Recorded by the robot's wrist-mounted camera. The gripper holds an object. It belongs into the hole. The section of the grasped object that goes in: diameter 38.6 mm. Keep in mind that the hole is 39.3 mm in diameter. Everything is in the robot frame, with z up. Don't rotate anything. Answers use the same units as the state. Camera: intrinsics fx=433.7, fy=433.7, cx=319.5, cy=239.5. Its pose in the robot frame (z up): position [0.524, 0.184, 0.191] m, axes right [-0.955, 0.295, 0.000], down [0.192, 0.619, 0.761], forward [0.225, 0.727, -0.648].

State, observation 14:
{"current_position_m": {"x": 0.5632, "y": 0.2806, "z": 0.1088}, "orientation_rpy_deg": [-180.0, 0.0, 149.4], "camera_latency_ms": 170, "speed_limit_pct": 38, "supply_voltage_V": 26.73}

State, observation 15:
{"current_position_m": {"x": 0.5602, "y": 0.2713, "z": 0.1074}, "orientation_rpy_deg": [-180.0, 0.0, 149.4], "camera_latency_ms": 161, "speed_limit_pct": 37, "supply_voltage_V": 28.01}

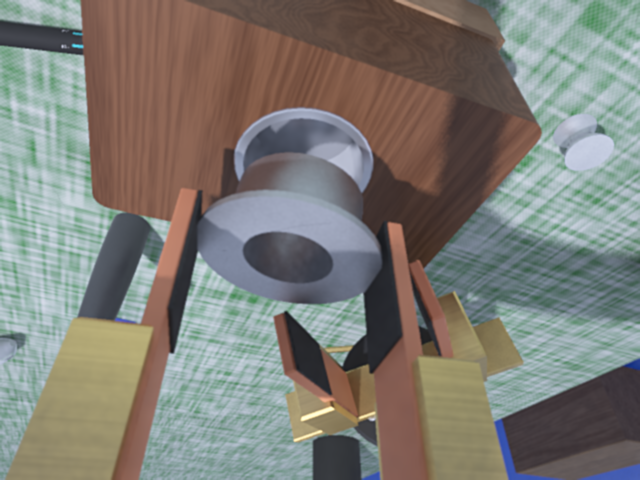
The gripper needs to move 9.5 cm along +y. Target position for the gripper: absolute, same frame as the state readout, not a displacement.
{"x": 0.5602, "y": 0.3663, "z": 0.1074}
